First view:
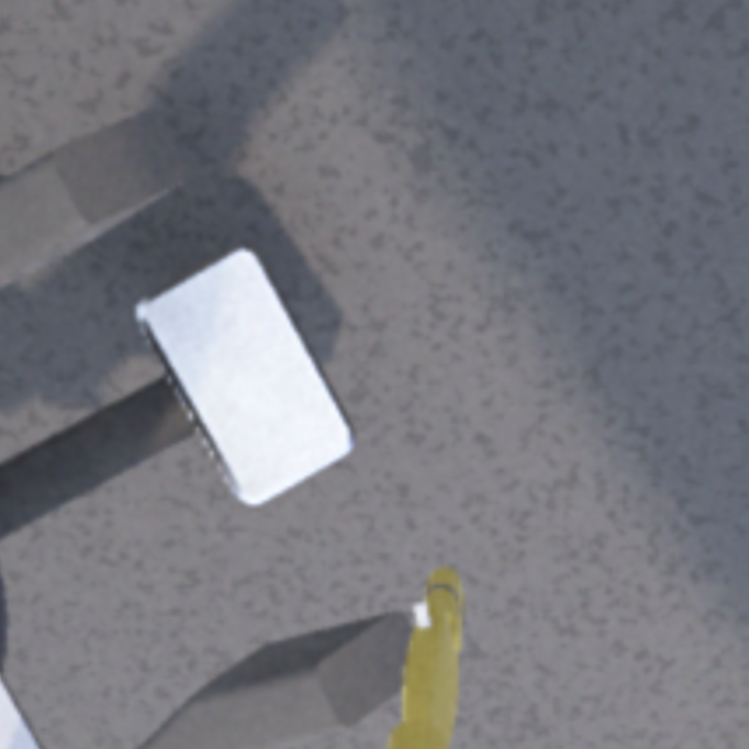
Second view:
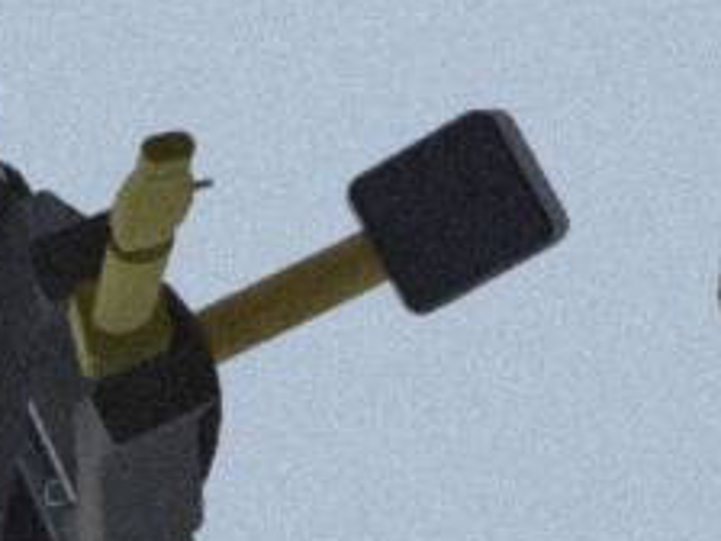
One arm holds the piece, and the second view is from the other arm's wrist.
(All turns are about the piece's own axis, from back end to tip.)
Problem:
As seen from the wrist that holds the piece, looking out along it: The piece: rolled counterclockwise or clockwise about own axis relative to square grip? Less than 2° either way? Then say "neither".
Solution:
Counterclockwise
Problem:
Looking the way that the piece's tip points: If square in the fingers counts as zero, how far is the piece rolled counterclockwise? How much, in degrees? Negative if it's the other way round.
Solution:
11.9
